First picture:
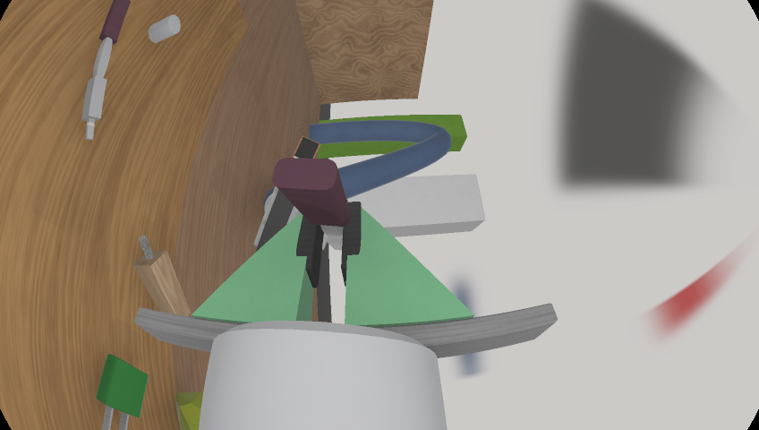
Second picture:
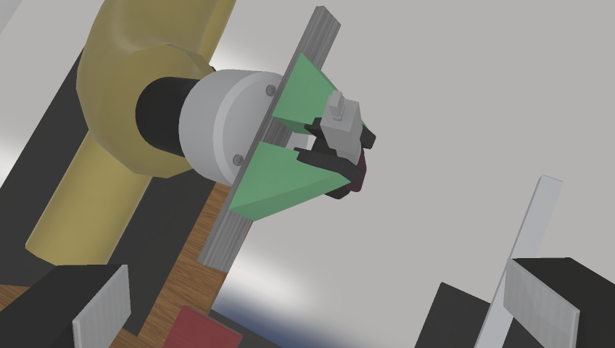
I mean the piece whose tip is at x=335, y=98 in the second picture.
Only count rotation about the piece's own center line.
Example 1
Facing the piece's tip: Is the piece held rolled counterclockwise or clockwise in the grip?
Counterclockwise
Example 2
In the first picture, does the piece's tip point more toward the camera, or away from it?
Away
